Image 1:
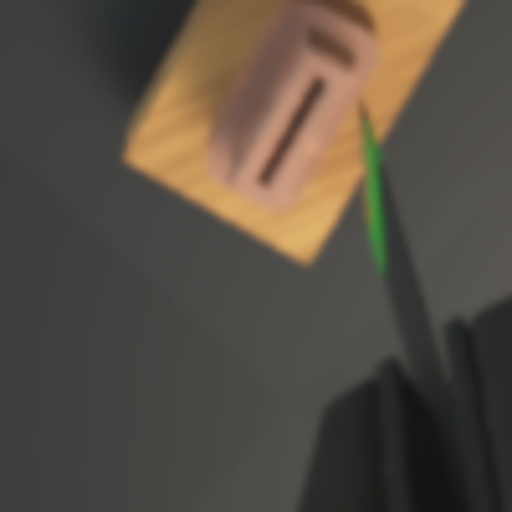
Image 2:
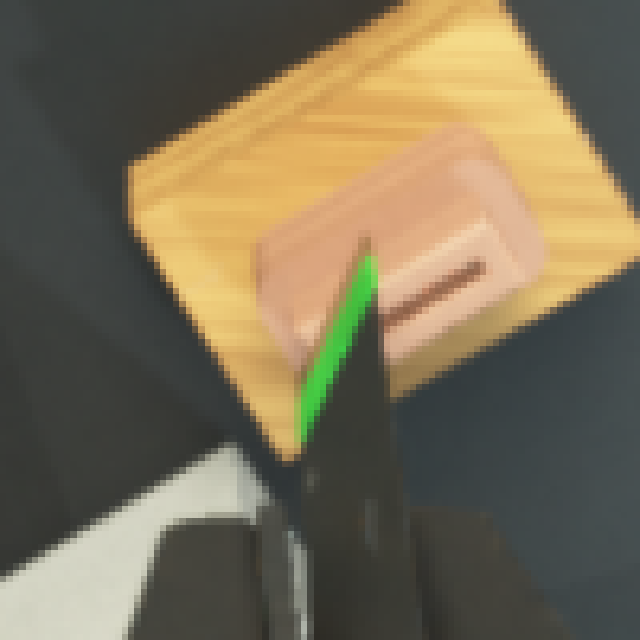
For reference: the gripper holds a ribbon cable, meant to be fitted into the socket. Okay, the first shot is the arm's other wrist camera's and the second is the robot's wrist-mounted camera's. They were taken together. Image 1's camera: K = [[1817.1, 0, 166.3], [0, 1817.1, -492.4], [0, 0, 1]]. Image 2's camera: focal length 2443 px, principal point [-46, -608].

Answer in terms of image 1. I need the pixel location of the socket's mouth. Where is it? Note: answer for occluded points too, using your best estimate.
[292, 130]
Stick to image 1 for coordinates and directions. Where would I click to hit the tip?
[364, 156]
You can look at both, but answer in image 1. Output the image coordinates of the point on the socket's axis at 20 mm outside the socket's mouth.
[291, 241]
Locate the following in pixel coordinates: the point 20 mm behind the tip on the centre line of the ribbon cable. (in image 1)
[403, 291]
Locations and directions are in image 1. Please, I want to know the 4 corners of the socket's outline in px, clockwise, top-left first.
[316, 75], [327, 82], [267, 185], [256, 179]
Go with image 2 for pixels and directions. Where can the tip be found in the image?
[333, 307]
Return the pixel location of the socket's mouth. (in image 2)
[411, 311]
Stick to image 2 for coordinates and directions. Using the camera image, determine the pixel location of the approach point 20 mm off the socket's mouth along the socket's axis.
[455, 473]
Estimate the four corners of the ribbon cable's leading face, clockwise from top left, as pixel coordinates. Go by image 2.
[364, 232], [370, 236], [302, 382], [296, 378]
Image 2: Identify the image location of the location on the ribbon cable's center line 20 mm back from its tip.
[344, 439]
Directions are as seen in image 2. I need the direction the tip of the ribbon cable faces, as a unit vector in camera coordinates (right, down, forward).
[0.13, 0.04, 0.99]
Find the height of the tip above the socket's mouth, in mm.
5.5
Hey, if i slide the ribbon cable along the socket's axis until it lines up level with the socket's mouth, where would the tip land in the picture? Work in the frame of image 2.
[325, 269]
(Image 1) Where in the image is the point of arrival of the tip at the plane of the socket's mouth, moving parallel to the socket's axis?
[361, 128]
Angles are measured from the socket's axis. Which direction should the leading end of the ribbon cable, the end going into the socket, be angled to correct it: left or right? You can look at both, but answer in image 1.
right
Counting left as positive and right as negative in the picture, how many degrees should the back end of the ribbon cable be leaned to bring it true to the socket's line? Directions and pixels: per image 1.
5°
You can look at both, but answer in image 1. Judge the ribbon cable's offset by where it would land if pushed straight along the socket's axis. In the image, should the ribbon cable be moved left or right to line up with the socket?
Left
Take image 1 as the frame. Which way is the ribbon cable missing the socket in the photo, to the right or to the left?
It's missing it to the right.
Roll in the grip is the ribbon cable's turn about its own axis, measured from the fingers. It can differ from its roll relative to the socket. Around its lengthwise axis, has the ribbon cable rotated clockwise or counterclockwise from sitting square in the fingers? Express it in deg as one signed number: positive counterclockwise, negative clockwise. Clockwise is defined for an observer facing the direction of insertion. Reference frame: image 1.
-29
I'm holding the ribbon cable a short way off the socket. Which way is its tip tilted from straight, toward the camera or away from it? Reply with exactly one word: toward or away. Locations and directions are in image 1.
toward
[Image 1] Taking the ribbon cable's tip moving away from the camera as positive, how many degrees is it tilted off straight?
-3°
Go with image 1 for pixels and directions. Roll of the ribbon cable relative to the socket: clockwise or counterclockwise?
Counterclockwise
